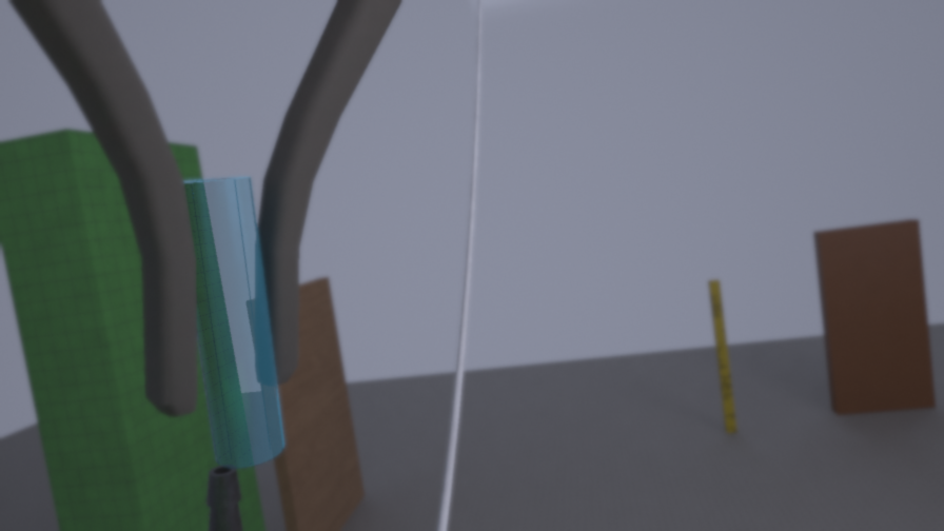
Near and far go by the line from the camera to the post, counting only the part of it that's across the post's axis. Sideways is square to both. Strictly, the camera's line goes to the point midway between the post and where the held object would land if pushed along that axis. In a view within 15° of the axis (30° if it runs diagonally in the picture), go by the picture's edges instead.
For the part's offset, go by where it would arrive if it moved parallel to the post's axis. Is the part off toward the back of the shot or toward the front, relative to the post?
Toward the front
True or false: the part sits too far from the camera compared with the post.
False
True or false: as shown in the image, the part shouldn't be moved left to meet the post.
False
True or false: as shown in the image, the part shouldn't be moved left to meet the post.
False
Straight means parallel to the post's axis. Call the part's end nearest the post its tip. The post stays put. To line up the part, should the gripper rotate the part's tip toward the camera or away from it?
Rotate the tip 3° toward the camera.
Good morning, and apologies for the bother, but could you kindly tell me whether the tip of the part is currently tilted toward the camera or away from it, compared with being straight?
Away
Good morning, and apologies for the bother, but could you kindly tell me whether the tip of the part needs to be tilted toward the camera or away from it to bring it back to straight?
Toward
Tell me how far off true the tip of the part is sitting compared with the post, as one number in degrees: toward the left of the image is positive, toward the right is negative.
-5°
